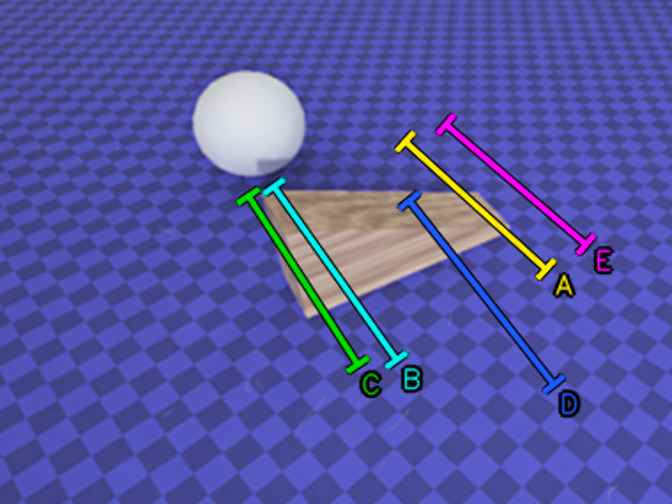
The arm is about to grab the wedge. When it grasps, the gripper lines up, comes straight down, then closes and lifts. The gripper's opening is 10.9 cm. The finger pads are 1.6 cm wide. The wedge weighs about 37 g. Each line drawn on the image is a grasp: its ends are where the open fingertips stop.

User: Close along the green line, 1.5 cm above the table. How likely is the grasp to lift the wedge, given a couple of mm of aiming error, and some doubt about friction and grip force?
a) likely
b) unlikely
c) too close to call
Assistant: a
